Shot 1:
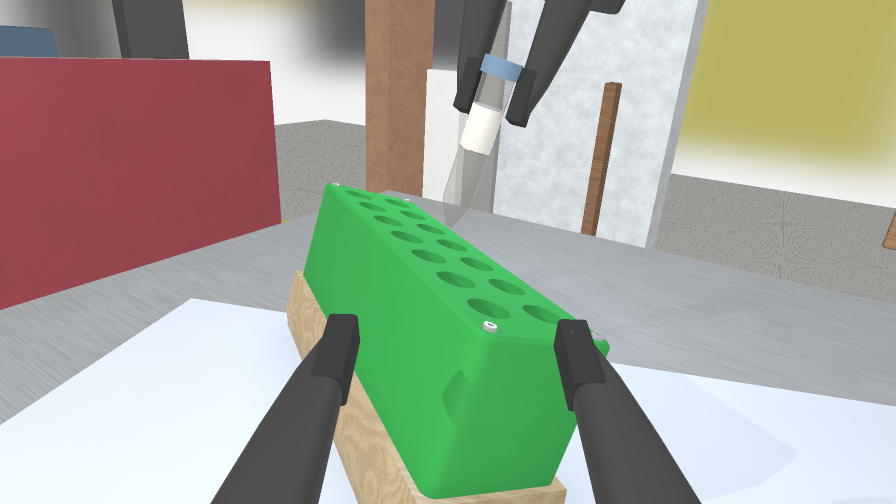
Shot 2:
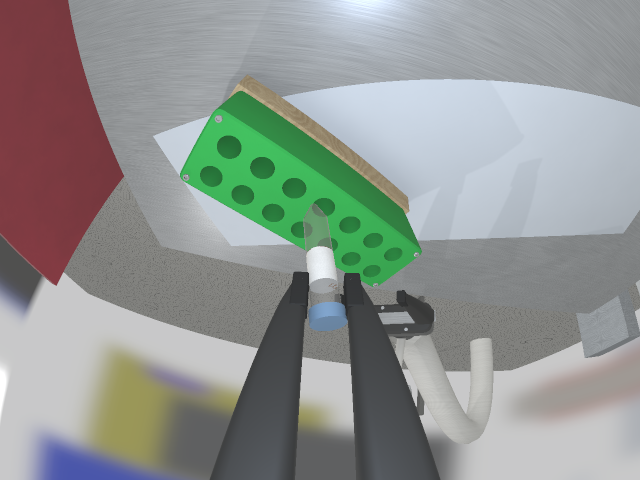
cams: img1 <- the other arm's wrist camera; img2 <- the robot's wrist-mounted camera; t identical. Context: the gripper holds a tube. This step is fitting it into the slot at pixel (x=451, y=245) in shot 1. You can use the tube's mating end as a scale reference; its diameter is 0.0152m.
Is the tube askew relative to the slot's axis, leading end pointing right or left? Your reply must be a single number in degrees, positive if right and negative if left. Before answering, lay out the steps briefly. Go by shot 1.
Leading end at [448, 225]
50 mm back along its center line: [480, 131]
If it were straight, that would be at [480, 129]
The difference has a component of 1.2 px right
At about 2.08 px/mm, that's 1.2 / 2.08 = 0.6 mm
Its tail end leans asin(0.6 / 50) = 1° that way, so its leading end points left
Final answer: -1
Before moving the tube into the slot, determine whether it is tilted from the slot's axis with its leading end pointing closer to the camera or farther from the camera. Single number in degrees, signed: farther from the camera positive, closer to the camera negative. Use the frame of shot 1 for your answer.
9
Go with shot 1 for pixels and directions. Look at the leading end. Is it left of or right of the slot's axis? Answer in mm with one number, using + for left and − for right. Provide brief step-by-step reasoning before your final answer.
Leading end at [448, 225], slot at [451, 245]
Gap along the axis ≈ 7.4 mm
Pushed straight in, it lands at [444, 238]
Its miss has a component of 8.9 px left
Scale that way ≈ 1.97 px/mm
Offset = 8.9 / 1.97 = 4.5 mm
Final answer: 4.5
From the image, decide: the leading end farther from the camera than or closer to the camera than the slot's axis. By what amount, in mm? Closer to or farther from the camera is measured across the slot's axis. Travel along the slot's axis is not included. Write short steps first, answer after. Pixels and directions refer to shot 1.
Shot 1: leading end at [448, 225], slot at [451, 245]
Shot 2: leading end at [313, 205], slot at [323, 207]
Let g be the gap along the axis, d the offset away from shot 1's camera, and s the offset to the right in shot 1
s ≈ -4.5 mm
In shot 1 it looks 9.1 mm out along the axis: 0.98 g + 0.22 d = 9.1
In shot 2 it looks -1.9 mm out along the axis: 0.57 g - 0.8 d - 0.2 s = -1.9
Solving: g = 7.3 mm, d = 8.7 mm
Final answer: 8.7 mm farther
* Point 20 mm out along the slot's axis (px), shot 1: [464, 207]
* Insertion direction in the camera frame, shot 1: [-0.30, 0.92, 0.24]
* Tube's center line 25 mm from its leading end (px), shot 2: [317, 233]
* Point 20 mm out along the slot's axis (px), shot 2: [325, 225]
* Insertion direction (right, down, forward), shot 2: [-0.04, -0.66, 0.75]
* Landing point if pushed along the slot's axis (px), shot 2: [313, 199]
